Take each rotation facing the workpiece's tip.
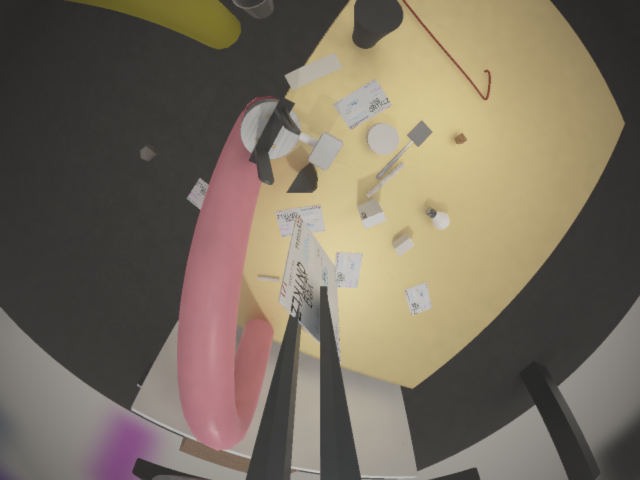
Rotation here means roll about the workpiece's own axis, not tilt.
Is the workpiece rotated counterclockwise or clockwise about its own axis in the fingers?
clockwise
